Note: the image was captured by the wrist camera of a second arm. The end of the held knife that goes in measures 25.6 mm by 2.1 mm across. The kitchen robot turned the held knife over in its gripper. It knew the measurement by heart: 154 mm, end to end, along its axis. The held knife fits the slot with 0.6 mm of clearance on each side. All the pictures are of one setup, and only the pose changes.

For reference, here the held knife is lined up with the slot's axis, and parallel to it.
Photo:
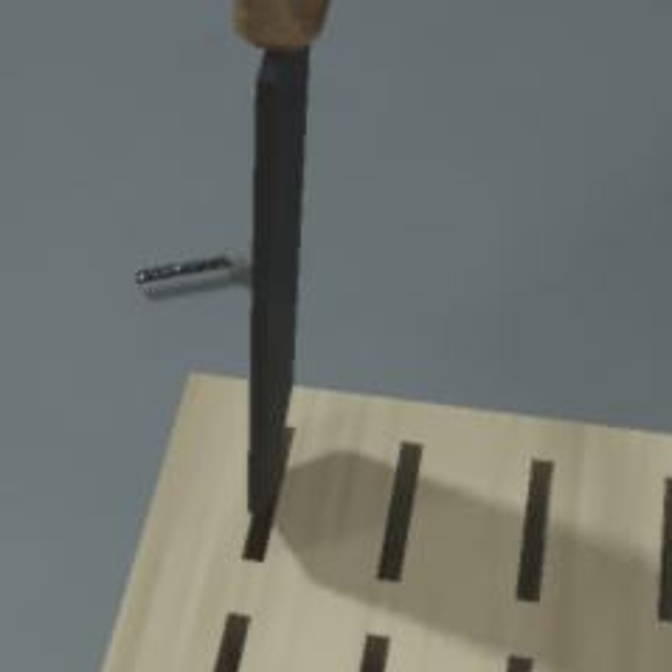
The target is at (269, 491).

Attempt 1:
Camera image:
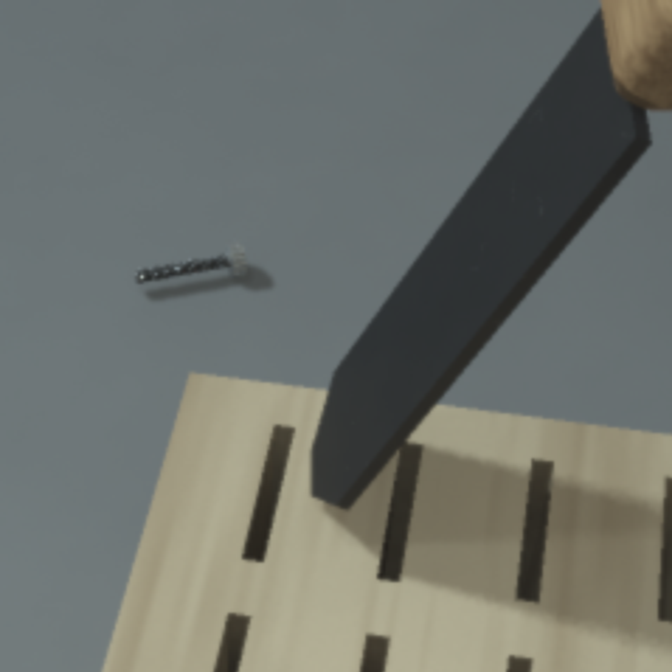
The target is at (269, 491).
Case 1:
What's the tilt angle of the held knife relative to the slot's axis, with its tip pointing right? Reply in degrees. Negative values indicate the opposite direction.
-25

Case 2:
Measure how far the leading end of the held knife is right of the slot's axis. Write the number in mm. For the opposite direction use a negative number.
+6.4

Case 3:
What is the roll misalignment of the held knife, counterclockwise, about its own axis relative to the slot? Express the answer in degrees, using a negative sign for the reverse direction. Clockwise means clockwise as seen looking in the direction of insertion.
+9

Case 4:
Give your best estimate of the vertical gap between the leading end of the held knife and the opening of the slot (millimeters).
1.8 mm

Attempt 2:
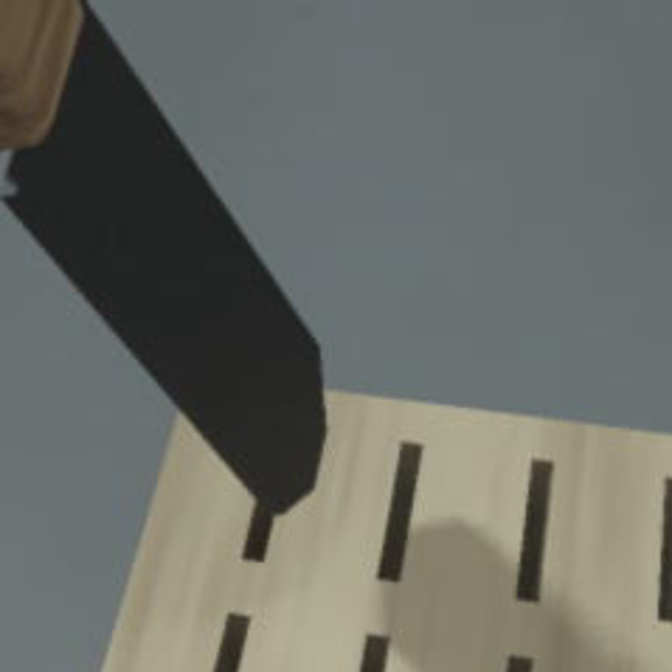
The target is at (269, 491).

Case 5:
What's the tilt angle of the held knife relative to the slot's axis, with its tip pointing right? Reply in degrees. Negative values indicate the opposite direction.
+24

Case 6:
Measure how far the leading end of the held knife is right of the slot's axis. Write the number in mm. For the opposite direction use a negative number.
+6.6

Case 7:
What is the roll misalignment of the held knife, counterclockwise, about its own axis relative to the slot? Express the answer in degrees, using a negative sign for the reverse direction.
-4

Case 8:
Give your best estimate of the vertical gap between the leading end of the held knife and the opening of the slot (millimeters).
12.1 mm

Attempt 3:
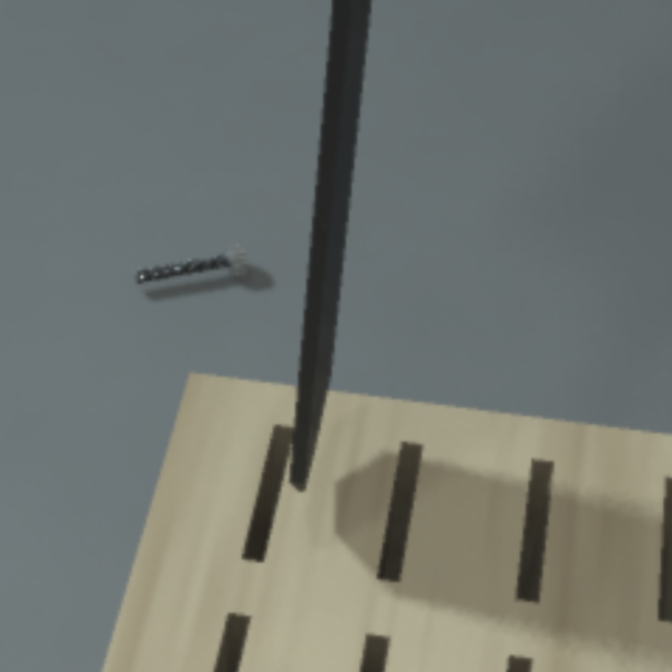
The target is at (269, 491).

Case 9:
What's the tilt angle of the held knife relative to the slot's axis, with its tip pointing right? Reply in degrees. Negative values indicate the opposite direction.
-2

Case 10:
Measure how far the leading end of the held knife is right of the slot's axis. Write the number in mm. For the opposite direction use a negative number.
+5.2

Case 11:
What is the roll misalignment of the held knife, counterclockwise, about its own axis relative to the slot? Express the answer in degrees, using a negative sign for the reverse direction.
0

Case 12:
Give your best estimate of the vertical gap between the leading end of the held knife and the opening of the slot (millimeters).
4.9 mm

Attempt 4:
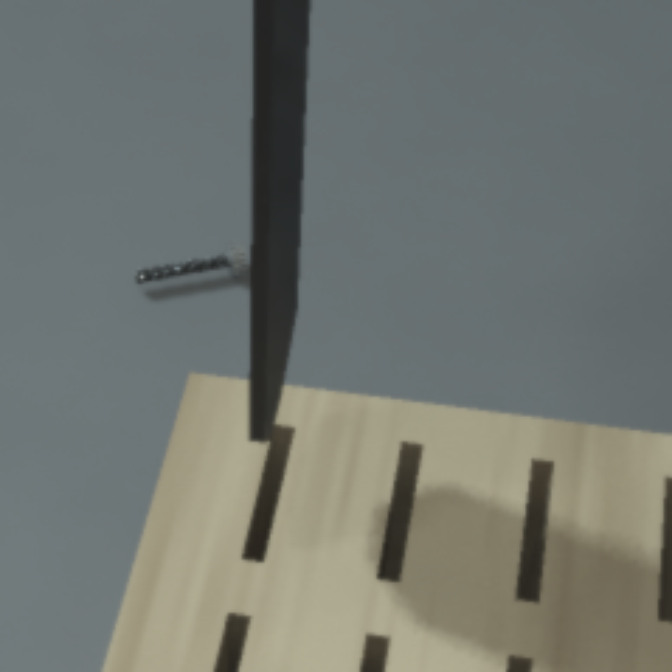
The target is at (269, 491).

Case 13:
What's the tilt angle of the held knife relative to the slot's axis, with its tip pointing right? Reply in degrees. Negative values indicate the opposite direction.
0

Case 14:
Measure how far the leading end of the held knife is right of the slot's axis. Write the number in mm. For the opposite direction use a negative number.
+0.1

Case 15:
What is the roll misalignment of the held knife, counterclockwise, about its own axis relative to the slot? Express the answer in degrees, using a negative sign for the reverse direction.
0

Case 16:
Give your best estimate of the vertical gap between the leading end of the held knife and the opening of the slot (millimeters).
15.4 mm
